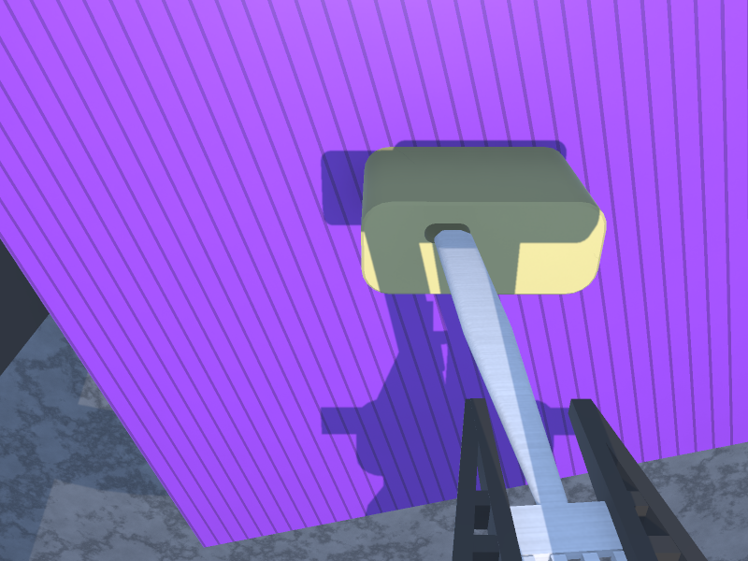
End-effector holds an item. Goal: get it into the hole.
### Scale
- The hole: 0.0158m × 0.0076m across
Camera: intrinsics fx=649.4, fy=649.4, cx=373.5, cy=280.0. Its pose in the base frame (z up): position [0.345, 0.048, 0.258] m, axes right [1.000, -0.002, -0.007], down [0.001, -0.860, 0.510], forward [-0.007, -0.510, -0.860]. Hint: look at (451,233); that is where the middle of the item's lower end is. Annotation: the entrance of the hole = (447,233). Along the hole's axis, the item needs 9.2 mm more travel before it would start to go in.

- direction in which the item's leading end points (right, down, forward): [-0.07, -0.51, 0.86]
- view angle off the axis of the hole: 27°
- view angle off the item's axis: 29°
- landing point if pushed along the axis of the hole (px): (448,221)

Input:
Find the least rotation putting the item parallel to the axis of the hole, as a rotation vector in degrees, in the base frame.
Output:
[0, -4, 0]

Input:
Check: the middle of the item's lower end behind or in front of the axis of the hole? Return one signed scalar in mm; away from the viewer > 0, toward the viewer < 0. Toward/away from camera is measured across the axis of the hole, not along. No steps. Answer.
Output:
-4

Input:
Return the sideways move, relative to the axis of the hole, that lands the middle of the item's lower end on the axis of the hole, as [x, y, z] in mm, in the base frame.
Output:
[-0.2, -4.6, 0.0]

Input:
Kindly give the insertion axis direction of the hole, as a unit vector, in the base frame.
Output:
[0.00, 0.00, -1.00]

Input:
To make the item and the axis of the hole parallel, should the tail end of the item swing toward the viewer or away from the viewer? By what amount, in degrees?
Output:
toward, 1°

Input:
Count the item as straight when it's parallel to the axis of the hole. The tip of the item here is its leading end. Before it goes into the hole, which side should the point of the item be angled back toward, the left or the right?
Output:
It should be angled back toward the right.

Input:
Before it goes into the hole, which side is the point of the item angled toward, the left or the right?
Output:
It's angled toward the left.

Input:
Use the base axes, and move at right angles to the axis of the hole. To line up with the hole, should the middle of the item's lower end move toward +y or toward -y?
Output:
-y

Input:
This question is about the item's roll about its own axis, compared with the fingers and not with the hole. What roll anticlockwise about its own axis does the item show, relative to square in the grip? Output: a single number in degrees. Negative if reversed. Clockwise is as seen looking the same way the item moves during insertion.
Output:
0
